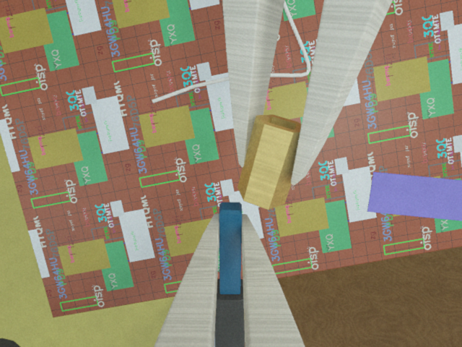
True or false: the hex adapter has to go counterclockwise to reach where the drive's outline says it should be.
True.
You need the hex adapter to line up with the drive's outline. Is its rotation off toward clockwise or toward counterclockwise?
It's off toward clockwise.
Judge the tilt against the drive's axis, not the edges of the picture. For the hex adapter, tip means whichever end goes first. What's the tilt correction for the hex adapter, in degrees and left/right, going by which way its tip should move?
12° right
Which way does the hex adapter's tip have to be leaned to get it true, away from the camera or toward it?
Toward
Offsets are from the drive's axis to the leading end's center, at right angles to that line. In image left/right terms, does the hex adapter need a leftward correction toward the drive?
Yes
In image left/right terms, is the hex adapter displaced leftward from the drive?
No
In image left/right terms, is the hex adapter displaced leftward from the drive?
No
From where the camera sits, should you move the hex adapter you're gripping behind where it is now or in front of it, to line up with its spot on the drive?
Behind
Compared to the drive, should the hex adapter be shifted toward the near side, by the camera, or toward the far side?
Toward the far side, 3.0 mm.
